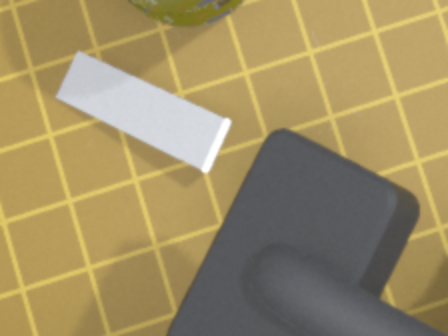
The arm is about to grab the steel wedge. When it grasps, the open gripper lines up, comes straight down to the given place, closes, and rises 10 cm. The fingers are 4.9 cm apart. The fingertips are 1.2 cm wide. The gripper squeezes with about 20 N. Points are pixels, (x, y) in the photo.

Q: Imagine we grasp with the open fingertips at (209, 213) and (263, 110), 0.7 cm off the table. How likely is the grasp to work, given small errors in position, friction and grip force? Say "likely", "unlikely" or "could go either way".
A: could go either way
